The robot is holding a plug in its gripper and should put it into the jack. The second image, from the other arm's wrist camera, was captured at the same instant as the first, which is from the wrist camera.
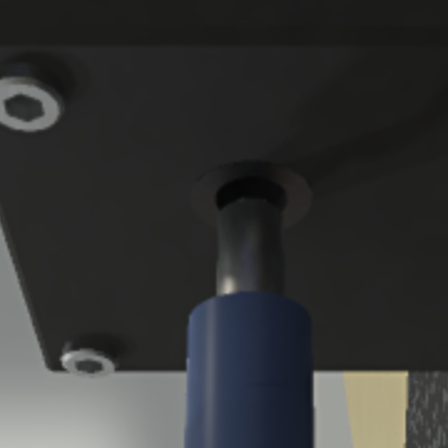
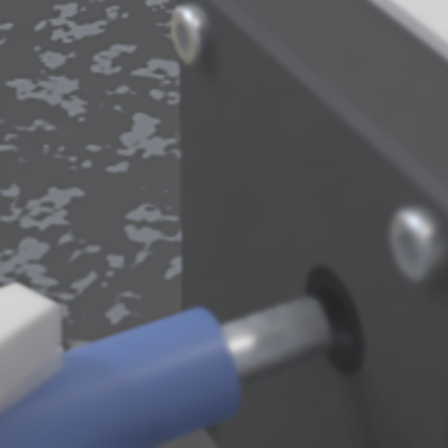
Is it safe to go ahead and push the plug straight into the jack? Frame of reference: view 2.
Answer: Yes. It's lined up and straight, so push it straight in.
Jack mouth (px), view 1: [251, 199]
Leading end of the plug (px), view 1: [251, 211]
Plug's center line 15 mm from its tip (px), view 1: [250, 368]
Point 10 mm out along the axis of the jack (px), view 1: [251, 300]
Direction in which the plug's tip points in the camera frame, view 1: [0.01, -0.87, 0.49]
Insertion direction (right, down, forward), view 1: [0.00, -0.87, 0.49]
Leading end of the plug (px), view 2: [322, 324]
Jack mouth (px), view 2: [334, 320]
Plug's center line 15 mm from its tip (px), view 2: [171, 378]
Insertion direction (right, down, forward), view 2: [0.84, -0.20, 0.51]
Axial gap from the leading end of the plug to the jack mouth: 1.2 mm
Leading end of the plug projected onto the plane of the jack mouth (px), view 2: [334, 319]
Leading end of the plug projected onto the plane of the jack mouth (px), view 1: [251, 199]
